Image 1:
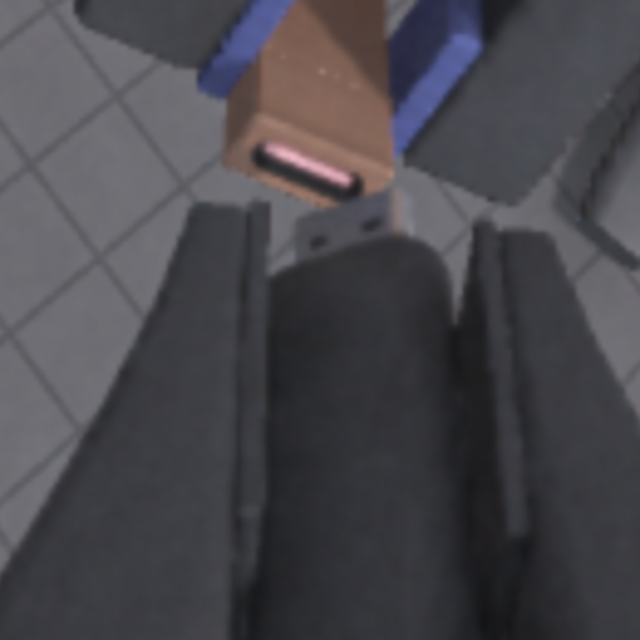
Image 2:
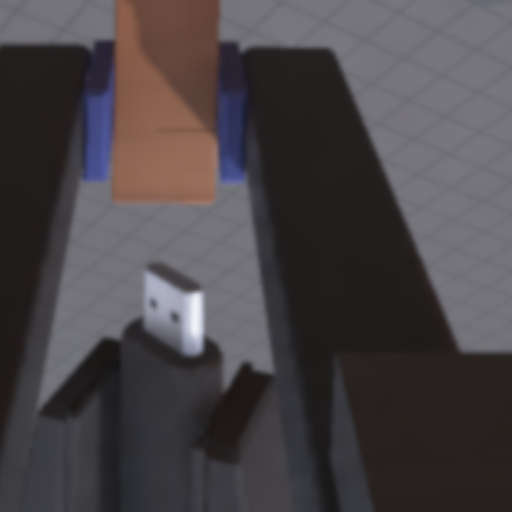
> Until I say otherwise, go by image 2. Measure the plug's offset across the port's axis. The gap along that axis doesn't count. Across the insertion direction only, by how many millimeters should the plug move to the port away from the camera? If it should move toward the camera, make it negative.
+3.7 mm
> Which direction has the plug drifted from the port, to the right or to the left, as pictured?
It has drifted to the right.
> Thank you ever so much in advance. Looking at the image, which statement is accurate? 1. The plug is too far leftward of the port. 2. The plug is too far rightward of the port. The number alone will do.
2
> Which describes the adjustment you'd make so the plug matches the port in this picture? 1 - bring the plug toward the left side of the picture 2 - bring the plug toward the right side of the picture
1
